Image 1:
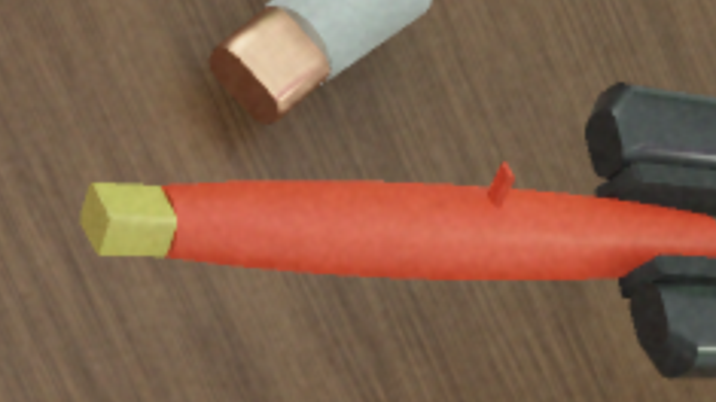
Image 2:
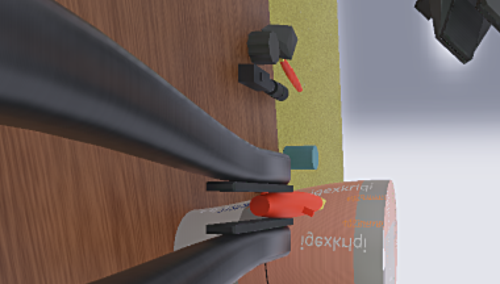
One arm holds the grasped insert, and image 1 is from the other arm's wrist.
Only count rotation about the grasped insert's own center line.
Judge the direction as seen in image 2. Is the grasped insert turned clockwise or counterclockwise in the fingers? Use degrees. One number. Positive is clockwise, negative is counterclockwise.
24

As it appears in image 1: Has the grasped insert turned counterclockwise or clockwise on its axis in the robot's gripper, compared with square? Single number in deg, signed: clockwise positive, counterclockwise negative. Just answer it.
-24

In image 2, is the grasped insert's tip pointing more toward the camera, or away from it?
away
